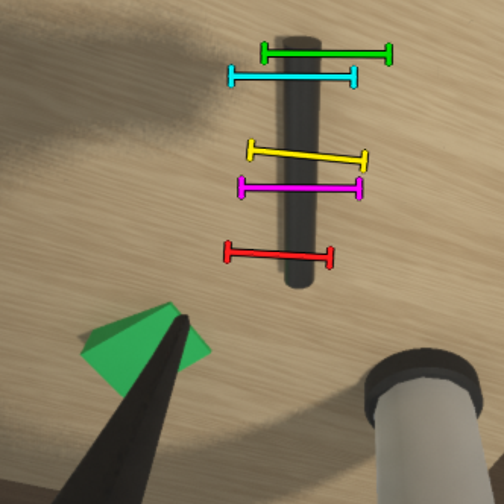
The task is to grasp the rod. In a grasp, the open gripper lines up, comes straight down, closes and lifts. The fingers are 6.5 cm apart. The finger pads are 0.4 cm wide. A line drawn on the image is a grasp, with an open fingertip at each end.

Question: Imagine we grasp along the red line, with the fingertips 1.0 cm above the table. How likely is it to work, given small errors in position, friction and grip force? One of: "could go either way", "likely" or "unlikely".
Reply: likely
